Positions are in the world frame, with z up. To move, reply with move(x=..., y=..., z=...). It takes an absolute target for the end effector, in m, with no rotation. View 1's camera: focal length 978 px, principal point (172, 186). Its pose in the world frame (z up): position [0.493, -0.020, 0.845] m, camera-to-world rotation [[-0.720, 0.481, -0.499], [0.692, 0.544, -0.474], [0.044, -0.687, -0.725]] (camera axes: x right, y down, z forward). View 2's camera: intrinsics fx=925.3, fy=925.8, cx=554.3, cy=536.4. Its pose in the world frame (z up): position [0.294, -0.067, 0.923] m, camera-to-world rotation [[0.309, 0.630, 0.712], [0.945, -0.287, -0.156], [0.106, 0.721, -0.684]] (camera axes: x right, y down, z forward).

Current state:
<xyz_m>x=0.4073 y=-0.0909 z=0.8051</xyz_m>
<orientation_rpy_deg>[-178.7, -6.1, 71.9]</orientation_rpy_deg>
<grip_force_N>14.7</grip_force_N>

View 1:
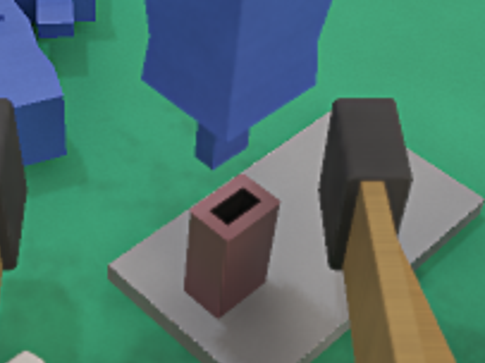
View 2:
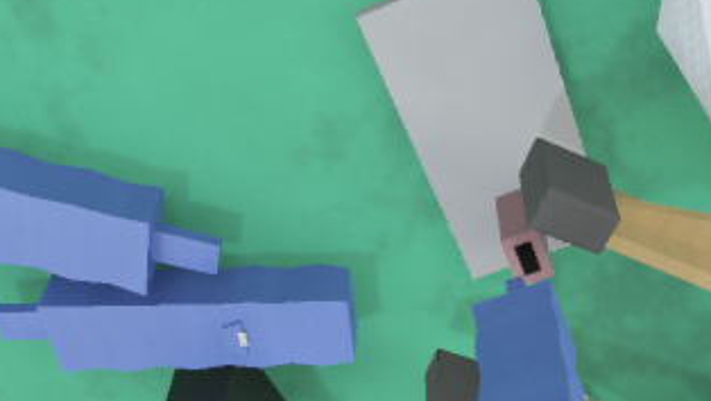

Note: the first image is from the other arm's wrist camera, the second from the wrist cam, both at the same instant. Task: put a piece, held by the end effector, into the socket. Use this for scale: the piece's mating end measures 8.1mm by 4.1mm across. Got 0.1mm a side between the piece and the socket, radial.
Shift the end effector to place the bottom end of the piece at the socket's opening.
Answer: move(x=0.4062, y=-0.0875, z=0.7945)

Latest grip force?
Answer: 14.7 N
